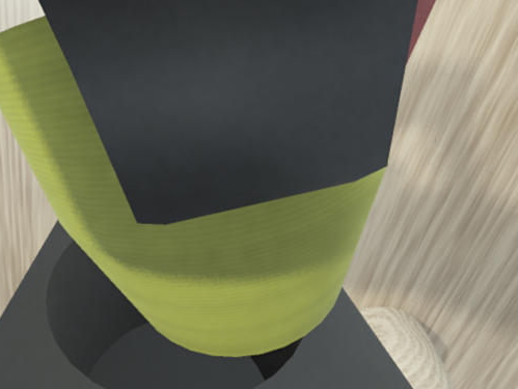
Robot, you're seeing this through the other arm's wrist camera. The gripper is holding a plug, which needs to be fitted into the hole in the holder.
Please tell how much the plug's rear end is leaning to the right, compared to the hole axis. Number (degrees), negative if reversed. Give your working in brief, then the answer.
Leading end at (231, 256)
10 mm back along its center line: (216, 185)
If it were straight, that would be at (238, 183)
The difference has a component of 22.3 px to the left
At about 9.09 px/mm, that's 22.3 / 9.09 = 2.5 mm
Its rear end leans asin(2.5 / 10) = 14° that way, so its leading end points to the right
So: -14

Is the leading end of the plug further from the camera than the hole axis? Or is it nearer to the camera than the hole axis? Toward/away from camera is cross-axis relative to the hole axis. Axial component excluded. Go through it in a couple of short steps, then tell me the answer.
Leading end at (231, 256), hole at (178, 264)
Gap along the axis ≈ 3.1 mm
Pushed straight in, it lands at (230, 276)
Its miss has a component of 7.5 px nearer to the camera
Scale that way ≈ 5.7 px/mm
Offset = 7.5 / 5.7 = 1.3 mm
So: nearer

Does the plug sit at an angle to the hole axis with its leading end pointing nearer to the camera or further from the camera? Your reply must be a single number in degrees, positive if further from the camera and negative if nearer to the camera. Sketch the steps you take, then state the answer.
If it were straight, the plug would be seen about 50° from end-on
It's seen about 49° from end-on
Its rear end leans 50 - 49 = 1° nearer to the camera, so its leading end points further from the camera
So: 1
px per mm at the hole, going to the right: 7.6
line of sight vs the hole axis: 48°
